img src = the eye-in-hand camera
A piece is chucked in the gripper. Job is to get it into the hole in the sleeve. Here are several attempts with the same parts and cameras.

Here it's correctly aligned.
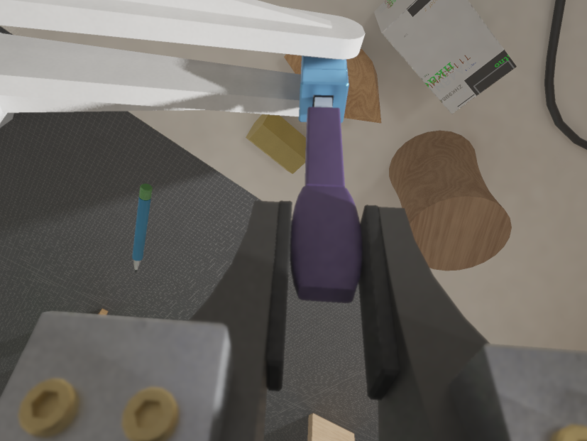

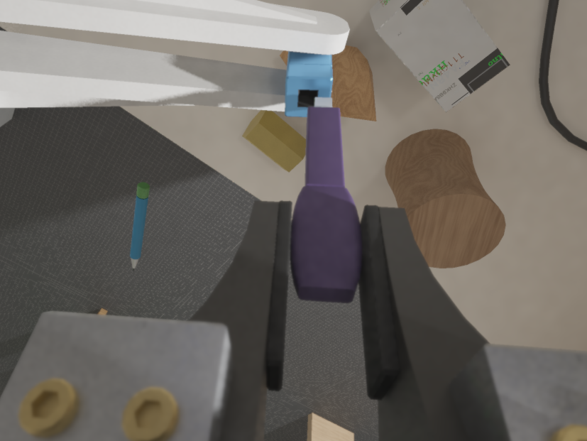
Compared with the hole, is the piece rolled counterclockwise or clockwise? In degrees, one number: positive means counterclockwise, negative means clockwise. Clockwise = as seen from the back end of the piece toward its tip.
0
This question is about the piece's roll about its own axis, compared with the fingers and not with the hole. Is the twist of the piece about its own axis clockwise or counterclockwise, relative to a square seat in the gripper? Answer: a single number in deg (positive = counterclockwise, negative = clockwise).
0
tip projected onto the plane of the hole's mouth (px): (322, 99)
